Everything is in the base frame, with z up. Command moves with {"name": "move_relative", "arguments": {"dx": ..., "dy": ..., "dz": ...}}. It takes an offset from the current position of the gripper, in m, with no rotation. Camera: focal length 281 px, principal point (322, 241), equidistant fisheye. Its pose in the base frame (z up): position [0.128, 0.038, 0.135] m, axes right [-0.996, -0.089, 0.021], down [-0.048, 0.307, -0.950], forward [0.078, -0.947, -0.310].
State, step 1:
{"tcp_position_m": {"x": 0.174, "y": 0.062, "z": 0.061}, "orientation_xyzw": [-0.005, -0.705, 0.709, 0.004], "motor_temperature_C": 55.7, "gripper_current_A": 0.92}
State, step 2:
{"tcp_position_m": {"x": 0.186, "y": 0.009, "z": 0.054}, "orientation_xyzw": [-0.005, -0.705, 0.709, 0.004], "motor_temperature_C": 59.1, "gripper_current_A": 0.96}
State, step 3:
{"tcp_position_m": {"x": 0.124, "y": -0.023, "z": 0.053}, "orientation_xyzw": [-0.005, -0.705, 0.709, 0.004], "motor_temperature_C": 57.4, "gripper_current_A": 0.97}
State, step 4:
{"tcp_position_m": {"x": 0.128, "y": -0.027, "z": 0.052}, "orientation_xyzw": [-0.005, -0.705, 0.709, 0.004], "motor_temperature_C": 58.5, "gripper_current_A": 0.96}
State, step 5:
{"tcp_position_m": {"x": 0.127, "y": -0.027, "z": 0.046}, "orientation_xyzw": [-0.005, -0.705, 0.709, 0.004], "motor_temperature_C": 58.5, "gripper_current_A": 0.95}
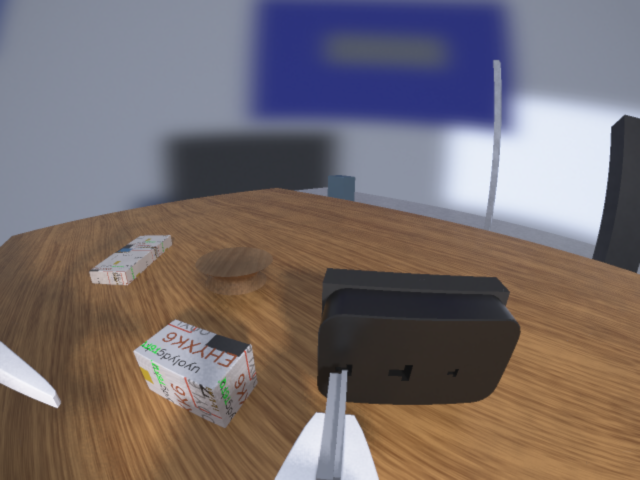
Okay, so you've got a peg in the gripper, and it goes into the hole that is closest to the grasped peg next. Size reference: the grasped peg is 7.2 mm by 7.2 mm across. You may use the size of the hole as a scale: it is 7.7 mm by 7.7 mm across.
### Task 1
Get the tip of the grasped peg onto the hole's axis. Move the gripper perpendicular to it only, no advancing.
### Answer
{"name": "move_relative", "arguments": {"dx": -0.002, "dy": 0.000, "dz": -0.005}}
